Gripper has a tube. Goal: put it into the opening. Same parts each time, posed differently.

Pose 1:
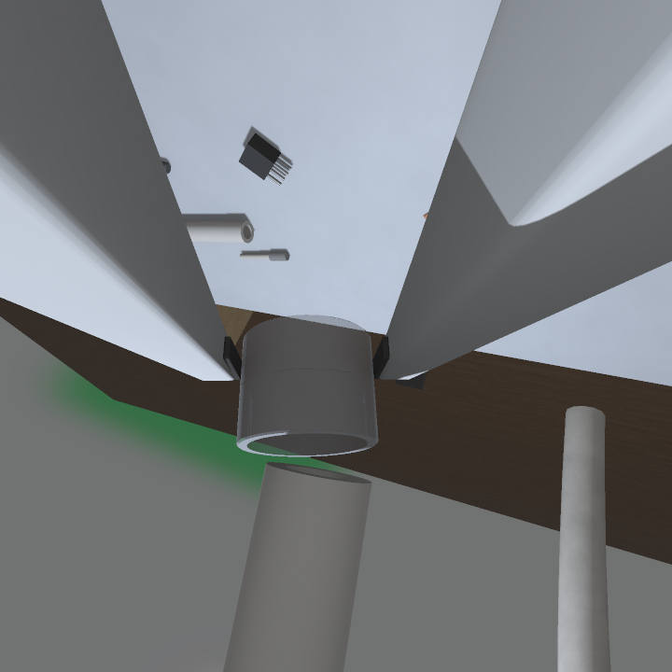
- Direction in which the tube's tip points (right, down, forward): [0.18, -0.96, 0.23]
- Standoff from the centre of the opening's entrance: 5.8 mm

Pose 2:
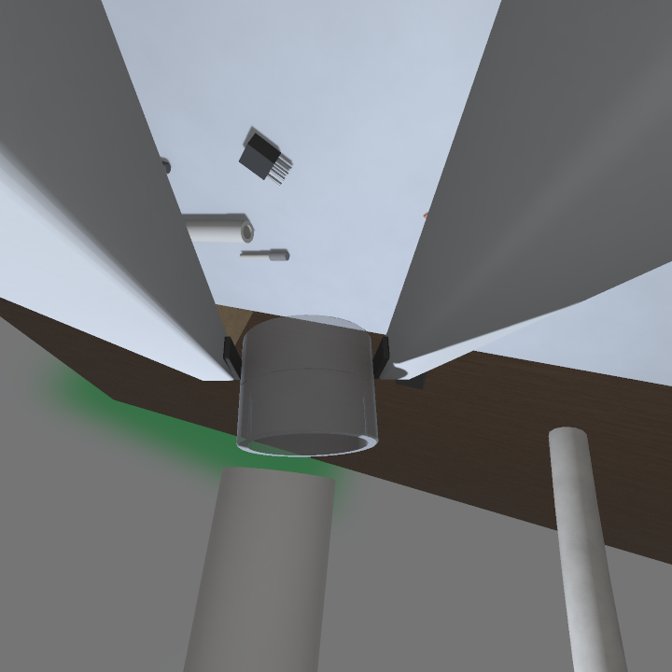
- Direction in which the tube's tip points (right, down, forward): [0.10, -0.92, 0.38]
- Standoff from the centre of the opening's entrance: 6.6 mm

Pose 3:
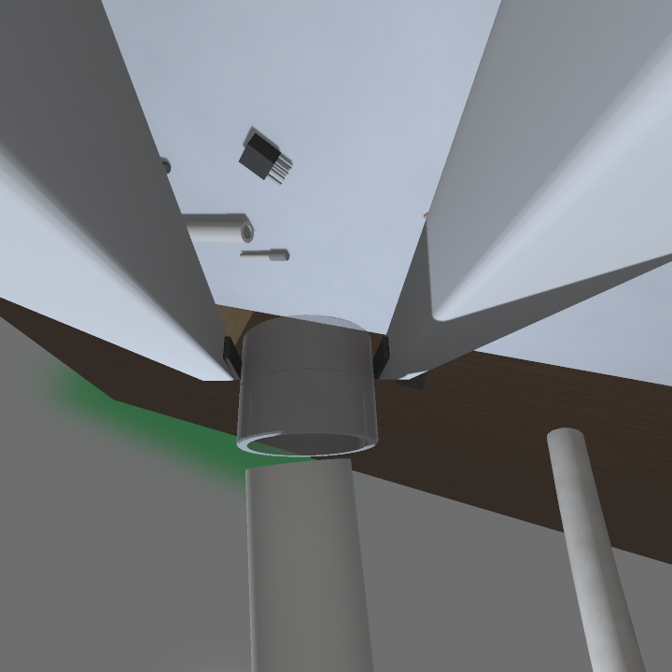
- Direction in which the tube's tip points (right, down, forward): [-0.10, -0.94, 0.32]
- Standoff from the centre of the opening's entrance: 3.7 mm

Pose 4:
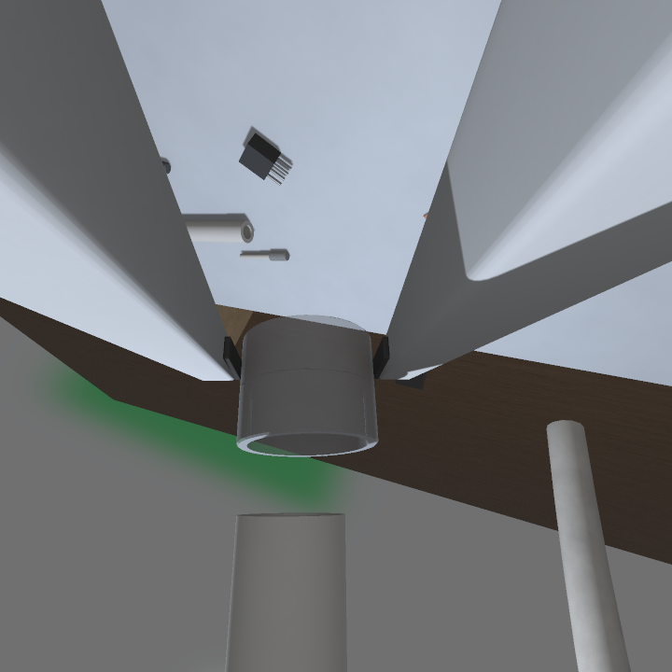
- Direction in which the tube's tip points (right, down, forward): [-0.01, -0.93, 0.36]
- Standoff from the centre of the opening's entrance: 14.5 mm

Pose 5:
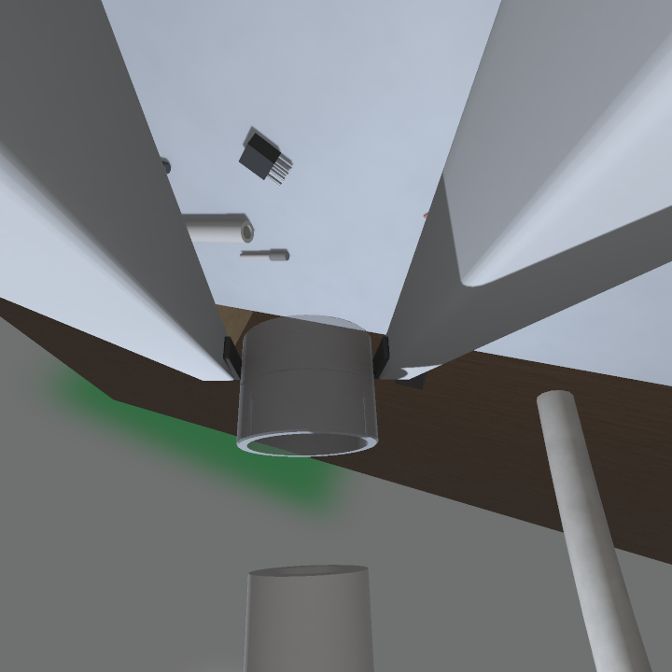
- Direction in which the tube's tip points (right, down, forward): [-0.03, -0.91, 0.41]
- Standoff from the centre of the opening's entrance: 25.5 mm

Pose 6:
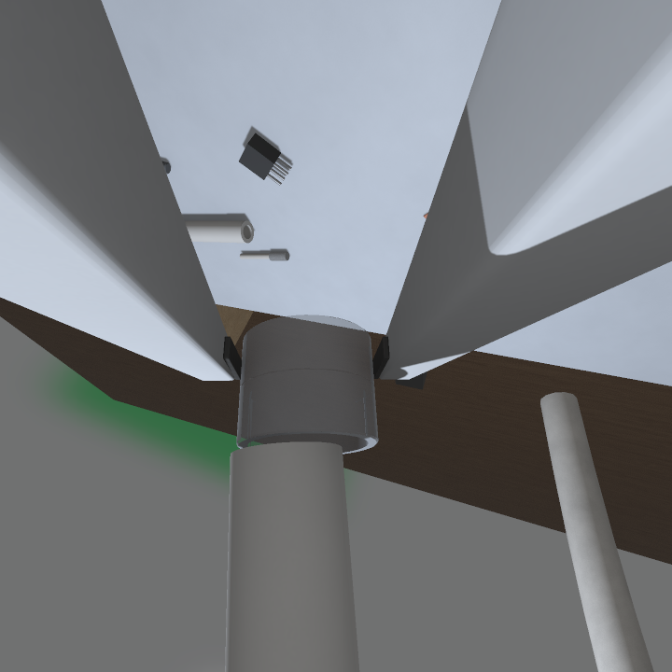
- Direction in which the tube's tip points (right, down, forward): [-0.07, -0.92, 0.40]
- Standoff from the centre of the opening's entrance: 1.7 mm
